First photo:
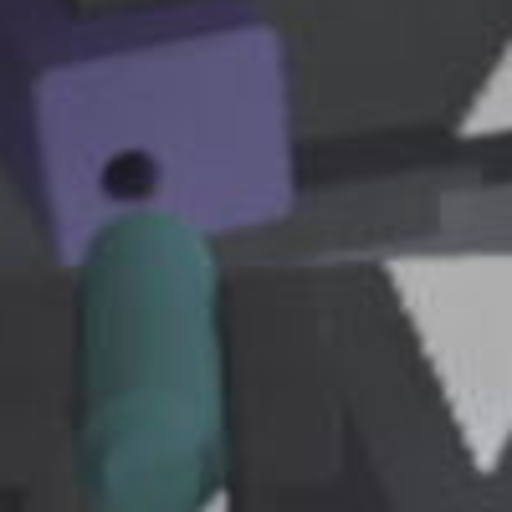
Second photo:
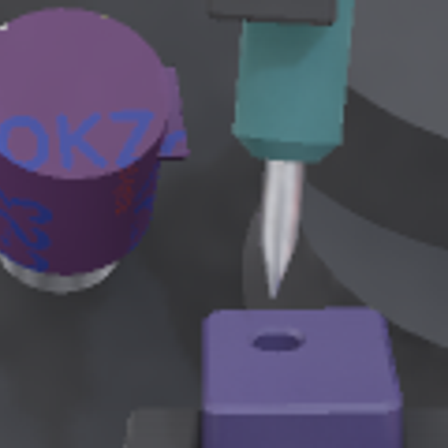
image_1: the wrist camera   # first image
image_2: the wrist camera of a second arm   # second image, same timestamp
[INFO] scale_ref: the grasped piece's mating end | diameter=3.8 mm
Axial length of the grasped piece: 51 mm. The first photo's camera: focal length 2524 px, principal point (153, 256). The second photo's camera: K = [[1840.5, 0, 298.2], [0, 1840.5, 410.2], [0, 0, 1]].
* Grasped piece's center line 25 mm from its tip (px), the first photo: (148, 318)
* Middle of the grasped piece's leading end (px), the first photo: (145, 204)
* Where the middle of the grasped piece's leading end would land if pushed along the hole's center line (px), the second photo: (273, 338)
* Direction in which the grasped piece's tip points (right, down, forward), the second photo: [-0.09, 0.97, 0.21]
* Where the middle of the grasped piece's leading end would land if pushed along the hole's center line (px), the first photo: (130, 183)
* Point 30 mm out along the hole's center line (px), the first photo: (241, 332)

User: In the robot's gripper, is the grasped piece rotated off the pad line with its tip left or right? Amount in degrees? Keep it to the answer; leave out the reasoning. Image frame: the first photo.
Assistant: 0.3° left
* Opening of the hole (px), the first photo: (130, 179)

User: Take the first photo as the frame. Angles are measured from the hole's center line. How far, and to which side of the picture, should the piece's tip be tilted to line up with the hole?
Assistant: 15.8° to the left

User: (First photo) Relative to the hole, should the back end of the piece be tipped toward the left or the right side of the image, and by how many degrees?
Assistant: Toward the right side, 15.8 degrees
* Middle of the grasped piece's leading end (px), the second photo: (272, 295)
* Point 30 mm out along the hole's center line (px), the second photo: (275, 38)

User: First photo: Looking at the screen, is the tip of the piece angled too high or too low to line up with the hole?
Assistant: Too low

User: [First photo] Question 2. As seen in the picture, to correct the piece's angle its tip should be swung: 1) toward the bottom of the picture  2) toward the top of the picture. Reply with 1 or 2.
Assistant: 2
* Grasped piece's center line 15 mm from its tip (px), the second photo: (286, 140)
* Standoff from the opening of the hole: 5 mm
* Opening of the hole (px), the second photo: (276, 338)
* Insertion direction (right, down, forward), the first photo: [-0.28, -0.41, 0.87]
